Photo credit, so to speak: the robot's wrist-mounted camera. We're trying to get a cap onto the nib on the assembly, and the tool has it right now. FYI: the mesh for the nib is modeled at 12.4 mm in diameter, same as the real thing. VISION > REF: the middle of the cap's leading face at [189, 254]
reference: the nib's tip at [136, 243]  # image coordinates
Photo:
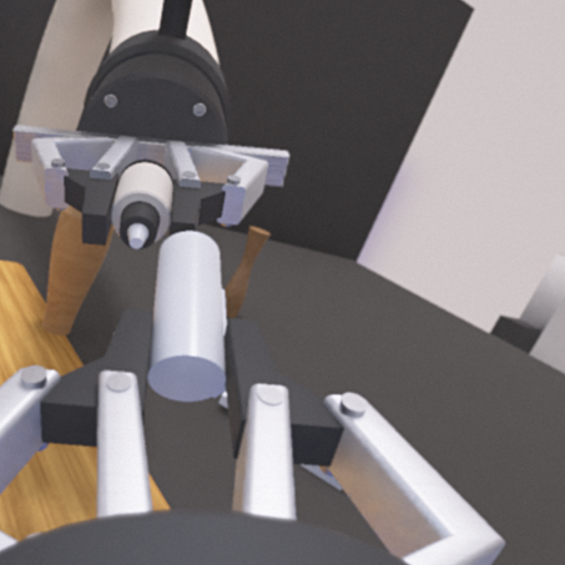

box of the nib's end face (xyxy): [129, 237, 142, 248]
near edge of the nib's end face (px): [136, 237]
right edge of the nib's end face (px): [142, 243]
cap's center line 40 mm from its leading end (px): [186, 372]
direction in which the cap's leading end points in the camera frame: [0.05, -0.66, 0.75]
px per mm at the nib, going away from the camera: 3.0
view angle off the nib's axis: 31.0°
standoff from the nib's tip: 3.3 mm
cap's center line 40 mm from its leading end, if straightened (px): [189, 354]
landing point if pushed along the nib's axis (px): [189, 248]
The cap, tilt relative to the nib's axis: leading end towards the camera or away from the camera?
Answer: towards
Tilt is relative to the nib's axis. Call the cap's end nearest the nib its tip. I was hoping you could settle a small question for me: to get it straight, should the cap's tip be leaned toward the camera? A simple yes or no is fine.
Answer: No
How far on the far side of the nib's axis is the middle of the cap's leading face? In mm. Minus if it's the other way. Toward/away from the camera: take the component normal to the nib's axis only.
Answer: 0.4
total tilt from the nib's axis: 8.3°
